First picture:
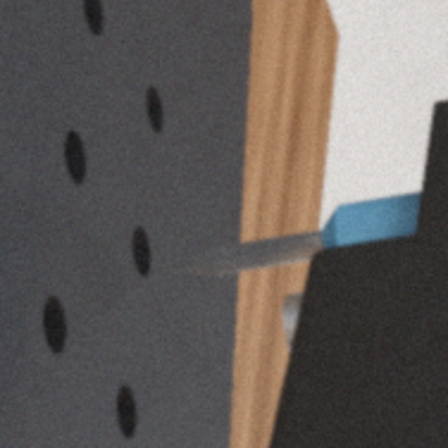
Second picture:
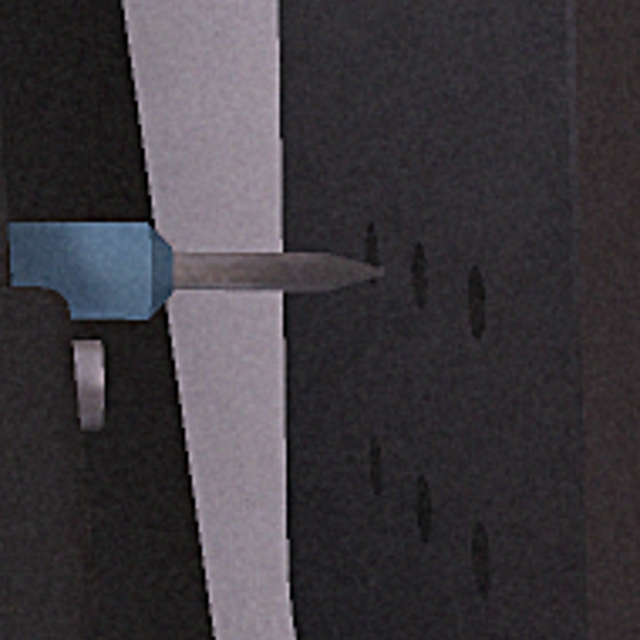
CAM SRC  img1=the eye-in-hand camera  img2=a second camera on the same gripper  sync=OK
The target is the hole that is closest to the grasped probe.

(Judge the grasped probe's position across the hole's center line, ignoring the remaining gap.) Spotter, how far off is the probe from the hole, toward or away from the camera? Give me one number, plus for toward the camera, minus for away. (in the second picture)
+2 mm
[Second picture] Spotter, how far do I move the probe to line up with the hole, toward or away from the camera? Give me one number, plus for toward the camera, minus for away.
-2 mm
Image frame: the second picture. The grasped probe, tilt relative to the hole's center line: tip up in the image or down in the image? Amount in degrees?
1 degree down
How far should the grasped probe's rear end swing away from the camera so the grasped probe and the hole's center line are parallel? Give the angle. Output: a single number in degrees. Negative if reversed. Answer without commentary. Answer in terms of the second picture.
-1
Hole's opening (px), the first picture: (141,251)
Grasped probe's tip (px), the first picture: (172,268)
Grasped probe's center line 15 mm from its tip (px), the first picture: (317,244)
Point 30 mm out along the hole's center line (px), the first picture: (430,207)
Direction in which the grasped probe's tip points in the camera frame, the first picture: [-0.98, 0.17, 0.08]
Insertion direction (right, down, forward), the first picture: [-0.98, 0.16, 0.11]
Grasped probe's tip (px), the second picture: (383,272)
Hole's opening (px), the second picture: (419,275)
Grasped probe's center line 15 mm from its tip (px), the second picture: (184,271)
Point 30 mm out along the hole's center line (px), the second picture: (26,282)
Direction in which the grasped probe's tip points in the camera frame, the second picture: [1.00, 0.01, 0.00]
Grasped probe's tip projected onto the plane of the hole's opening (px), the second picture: (425,271)
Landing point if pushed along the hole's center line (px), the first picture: (141,273)
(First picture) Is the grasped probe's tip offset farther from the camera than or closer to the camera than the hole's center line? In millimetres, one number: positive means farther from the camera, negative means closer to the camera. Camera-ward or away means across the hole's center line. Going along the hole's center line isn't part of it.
-1
